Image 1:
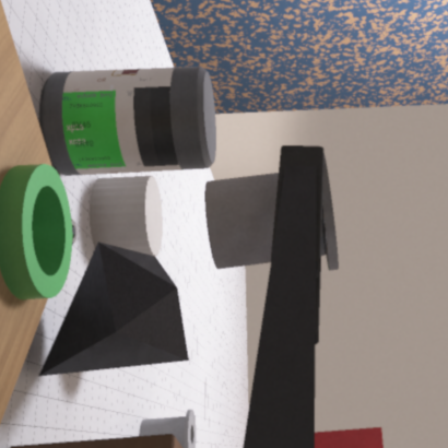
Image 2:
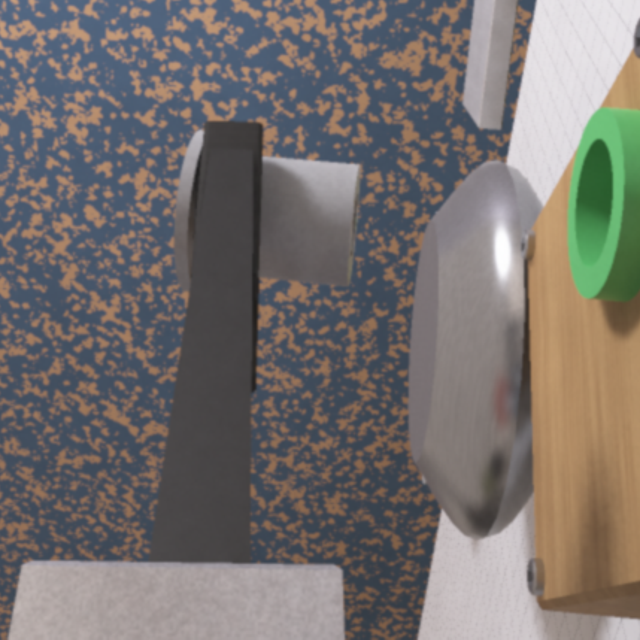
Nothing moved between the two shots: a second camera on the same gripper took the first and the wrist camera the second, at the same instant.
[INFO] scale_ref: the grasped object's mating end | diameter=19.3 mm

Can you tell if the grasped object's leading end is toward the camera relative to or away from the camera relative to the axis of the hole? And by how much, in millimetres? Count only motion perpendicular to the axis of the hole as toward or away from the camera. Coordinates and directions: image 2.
Away, 1 mm
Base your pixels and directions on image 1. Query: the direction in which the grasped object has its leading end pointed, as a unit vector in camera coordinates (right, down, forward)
[-0.99, 0.12, -0.07]
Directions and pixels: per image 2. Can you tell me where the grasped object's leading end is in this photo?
(354, 225)
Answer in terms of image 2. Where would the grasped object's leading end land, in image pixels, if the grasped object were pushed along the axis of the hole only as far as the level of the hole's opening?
(588, 244)
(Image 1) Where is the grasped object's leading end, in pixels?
(212, 225)
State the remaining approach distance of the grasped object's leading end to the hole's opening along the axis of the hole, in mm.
37 mm
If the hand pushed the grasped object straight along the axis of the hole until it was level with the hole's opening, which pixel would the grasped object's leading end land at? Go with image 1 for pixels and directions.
(38, 234)
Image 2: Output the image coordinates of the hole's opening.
(592, 202)
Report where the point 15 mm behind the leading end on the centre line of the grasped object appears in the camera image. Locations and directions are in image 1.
(281, 216)
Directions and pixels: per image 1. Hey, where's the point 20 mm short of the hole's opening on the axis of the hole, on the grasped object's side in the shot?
(141, 225)
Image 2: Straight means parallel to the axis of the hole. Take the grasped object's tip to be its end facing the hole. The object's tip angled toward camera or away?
toward
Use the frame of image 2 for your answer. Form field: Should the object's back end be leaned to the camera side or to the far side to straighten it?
The back end should be leaned 4° to the camera side.
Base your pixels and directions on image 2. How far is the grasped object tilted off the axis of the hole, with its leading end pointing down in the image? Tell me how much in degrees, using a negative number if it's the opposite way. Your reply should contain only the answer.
1
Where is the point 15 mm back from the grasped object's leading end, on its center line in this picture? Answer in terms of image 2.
(260, 216)
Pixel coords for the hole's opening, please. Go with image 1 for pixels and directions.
(49, 230)
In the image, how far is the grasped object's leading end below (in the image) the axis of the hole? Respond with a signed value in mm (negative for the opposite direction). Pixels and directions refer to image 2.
7
